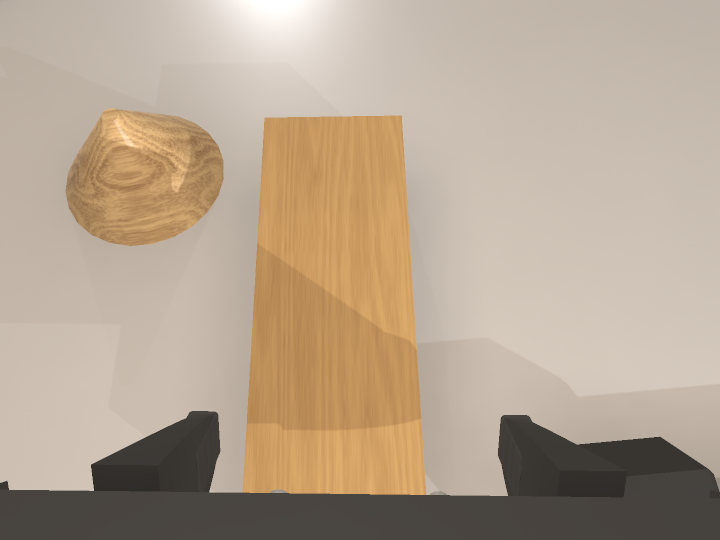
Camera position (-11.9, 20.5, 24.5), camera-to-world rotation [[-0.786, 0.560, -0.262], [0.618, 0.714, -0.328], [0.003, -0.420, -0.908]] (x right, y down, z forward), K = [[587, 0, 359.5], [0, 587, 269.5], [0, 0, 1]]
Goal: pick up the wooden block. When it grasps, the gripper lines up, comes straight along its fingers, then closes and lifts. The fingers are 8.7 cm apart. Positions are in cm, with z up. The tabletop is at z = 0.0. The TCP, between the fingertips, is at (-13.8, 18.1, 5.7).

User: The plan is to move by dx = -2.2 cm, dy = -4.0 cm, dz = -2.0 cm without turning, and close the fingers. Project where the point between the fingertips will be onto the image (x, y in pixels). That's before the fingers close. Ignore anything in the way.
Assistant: (339, 319)

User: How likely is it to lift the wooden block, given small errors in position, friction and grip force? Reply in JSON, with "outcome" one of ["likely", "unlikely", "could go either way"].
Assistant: {"outcome": "likely"}

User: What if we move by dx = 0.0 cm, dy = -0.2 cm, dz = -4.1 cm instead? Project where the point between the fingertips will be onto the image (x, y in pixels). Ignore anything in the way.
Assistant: (356, 448)

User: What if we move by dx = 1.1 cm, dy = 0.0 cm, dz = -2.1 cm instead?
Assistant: (332, 465)

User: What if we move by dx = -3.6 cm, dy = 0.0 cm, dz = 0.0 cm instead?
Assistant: (446, 363)

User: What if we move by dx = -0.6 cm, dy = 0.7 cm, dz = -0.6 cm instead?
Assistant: (387, 441)

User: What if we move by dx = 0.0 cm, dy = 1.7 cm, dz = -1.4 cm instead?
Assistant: (390, 482)

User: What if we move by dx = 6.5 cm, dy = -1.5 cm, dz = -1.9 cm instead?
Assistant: (170, 535)
